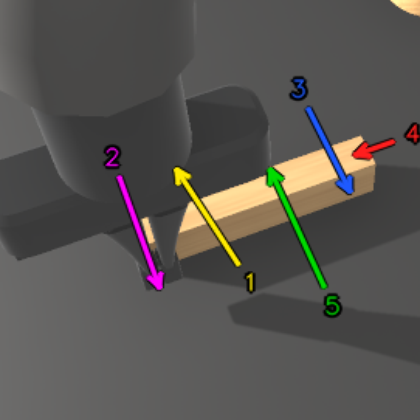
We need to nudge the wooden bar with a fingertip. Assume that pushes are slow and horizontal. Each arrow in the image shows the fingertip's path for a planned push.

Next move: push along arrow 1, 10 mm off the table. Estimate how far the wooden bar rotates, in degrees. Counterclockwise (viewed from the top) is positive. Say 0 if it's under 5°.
-41
